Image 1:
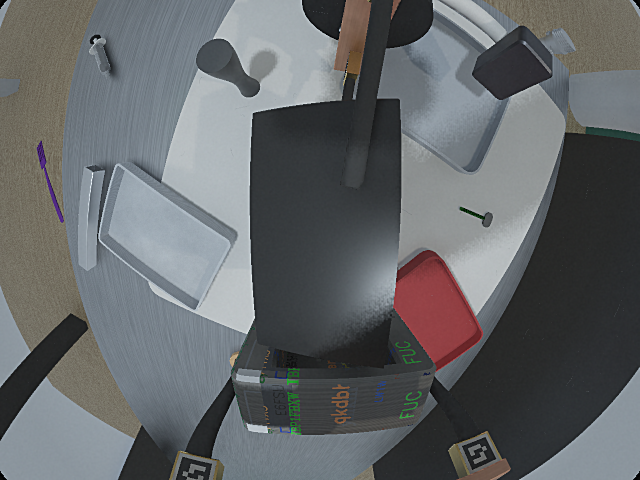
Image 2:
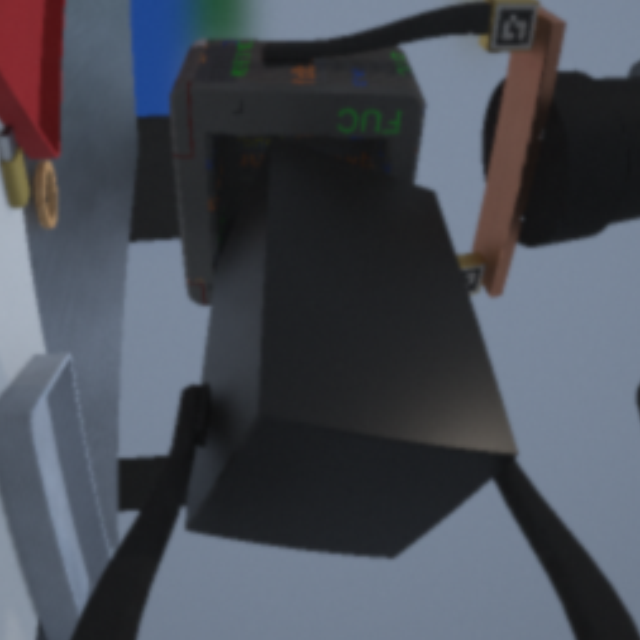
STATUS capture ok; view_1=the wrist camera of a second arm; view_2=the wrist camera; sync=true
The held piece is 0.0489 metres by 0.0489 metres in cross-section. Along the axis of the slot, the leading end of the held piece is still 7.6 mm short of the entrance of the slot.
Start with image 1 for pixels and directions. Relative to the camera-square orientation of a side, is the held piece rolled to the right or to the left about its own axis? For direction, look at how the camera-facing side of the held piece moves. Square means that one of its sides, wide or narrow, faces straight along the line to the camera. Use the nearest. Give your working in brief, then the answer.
Across its tip, its midline runs from [285, 319] to [387, 335]
Square to the camera, that would run from [281, 325] to [386, 328]
So it's rolled about 14° to the left
So: left

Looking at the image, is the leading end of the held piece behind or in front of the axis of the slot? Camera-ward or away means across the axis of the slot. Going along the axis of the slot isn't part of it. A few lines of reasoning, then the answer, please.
Image 1: tip at [333, 328], slot at [332, 334]
Image 2: tip at [321, 229], slot at [297, 212]
Let g be the gap along the axis, d the offset away from image 1's camera, and s the offset to the right in image 1
s ≈ 0.2 mm
In image 1 it looks 2.8 mm out along the axis: 0.86 g + 0.52 d = 2.8
In image 2 it looks 7.1 mm across the axis (right is positive): -0.99 d + 0.14 s = 7.1
Solving: g = 7.6 mm, d = -7.1 mm
So: in front

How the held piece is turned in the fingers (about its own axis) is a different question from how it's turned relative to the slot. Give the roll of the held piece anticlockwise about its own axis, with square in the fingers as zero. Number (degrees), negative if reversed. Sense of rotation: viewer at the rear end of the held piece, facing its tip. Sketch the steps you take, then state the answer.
Across its tip, its midline runs from [285, 319] to [387, 335]
Square in the fingers, that would run from [280, 327] to [385, 326]
So it's rolled about 20° clockwise
So: -20

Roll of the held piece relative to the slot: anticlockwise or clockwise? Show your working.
Across its tip, its midline runs from [285, 319] to [387, 335]
Matched to the slot, that would run from [280, 327] to [385, 326]
So it's rolled about 20° clockwise
So: clockwise
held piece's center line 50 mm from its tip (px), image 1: [337, 214]
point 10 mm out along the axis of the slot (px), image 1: [333, 316]
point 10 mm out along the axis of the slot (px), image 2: [297, 233]
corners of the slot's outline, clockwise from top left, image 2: [211, 138], [387, 142], [371, 274], [218, 271]
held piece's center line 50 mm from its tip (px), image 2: [330, 362]
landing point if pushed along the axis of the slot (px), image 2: [320, 214]
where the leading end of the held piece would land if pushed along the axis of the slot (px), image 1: [333, 342]
